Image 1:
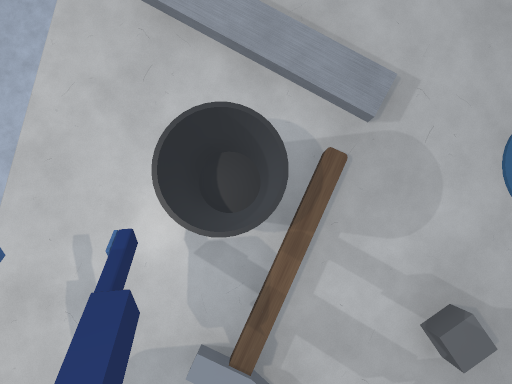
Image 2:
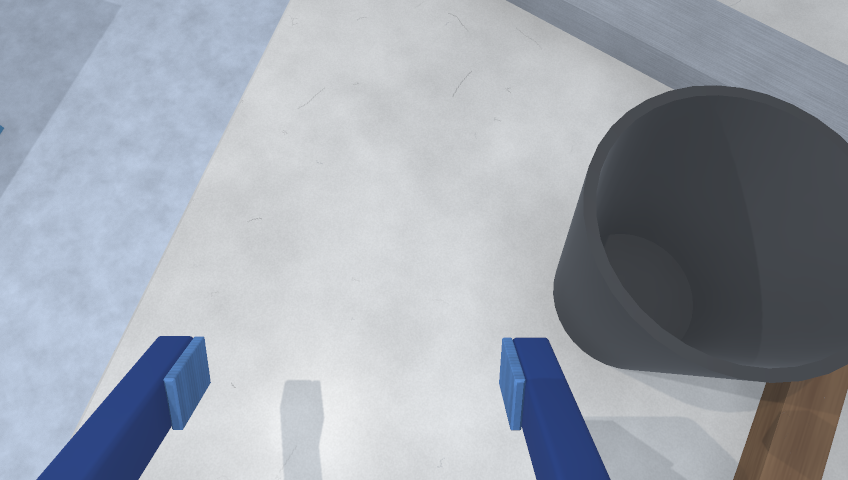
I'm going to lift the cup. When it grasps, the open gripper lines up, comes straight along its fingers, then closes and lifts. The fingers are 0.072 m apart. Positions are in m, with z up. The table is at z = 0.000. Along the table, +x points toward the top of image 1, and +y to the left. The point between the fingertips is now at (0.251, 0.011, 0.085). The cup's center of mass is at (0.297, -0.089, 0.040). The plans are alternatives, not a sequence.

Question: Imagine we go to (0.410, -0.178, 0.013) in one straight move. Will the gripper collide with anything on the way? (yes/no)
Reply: yes

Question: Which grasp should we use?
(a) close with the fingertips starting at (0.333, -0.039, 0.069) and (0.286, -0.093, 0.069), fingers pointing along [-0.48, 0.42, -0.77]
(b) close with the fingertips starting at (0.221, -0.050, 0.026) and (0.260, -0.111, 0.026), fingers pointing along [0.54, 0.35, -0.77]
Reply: (a)

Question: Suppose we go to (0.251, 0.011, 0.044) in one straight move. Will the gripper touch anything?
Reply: No

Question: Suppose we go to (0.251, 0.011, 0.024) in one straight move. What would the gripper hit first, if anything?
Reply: Nothing
